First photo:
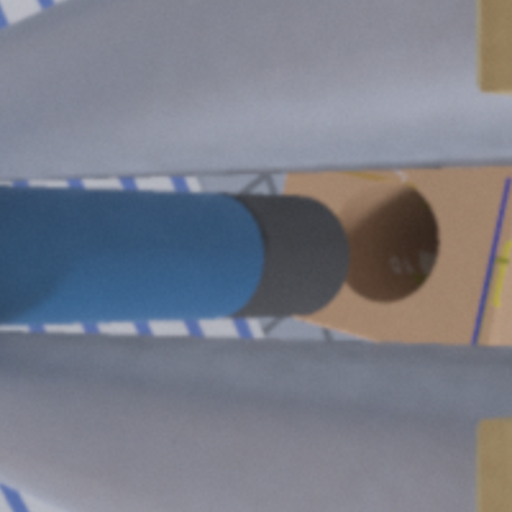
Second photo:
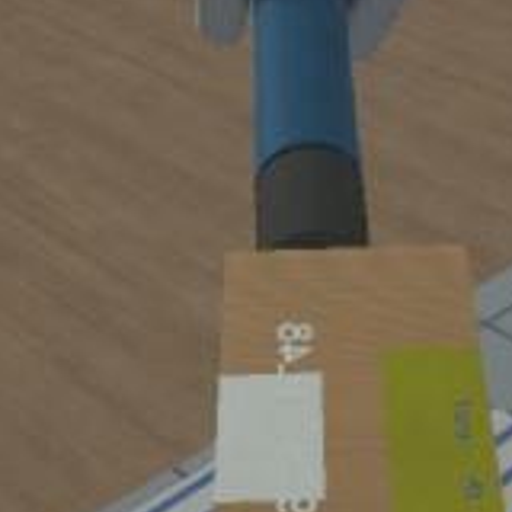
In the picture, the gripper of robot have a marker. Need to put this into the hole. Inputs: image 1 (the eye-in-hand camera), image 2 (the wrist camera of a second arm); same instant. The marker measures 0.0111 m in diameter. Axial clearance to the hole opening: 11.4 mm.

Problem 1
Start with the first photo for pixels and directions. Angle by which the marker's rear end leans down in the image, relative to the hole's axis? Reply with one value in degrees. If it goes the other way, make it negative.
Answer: +2

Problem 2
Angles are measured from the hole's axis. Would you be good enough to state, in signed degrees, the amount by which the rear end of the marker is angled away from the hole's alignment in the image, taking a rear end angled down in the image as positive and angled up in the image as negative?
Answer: +2°
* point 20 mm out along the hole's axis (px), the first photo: [254, 233]
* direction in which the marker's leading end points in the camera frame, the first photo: [0.74, 0.00, 0.67]
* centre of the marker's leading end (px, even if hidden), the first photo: [302, 255]
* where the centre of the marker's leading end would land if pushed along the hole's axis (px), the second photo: [317, 370]
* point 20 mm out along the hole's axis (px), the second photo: [332, 218]
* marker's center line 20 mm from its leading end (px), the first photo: [168, 255]
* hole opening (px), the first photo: [385, 241]

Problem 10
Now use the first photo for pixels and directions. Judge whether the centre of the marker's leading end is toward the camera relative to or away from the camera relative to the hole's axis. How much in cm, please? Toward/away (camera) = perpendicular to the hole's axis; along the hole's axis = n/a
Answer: away, 0.10 cm

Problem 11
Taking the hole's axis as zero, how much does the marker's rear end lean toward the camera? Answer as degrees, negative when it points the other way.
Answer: +2
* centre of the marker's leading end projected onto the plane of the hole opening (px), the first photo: [375, 259]
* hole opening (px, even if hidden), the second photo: [339, 363]
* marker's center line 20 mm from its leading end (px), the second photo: [307, 148]
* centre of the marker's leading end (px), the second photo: [315, 283]
